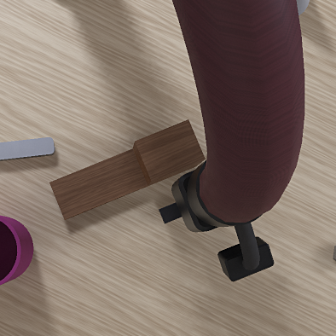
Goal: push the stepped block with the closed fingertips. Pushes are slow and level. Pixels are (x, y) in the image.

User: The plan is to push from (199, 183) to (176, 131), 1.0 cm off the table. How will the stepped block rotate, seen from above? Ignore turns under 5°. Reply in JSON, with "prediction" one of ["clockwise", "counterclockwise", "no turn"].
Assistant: {"prediction": "counterclockwise"}
